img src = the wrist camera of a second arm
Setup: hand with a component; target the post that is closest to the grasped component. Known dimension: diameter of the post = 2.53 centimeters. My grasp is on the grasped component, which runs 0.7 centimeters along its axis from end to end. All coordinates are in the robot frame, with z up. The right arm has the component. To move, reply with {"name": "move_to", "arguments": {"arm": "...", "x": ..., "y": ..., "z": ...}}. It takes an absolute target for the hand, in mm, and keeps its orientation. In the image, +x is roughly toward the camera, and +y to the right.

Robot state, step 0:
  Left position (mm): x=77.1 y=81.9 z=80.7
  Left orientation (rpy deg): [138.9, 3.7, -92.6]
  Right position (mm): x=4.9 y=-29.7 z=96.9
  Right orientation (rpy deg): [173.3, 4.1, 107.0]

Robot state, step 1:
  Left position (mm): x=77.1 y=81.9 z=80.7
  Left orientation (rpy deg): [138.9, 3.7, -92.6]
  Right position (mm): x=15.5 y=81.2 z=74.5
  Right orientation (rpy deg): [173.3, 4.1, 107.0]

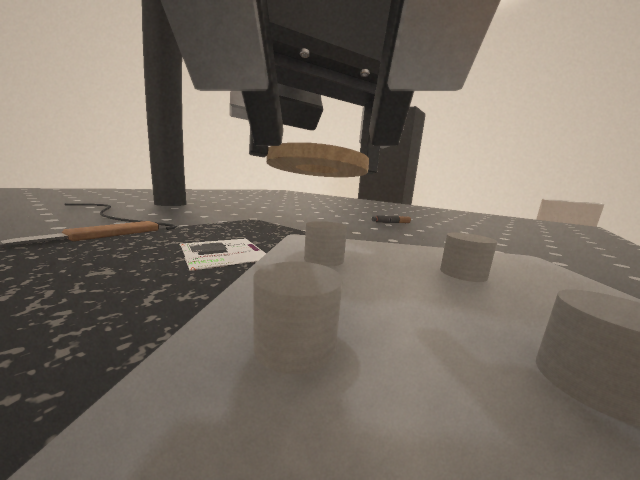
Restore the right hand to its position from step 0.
{"name": "move_to", "arguments": {"arm": "right", "x": 4.9, "y": -29.7, "z": 96.9}}
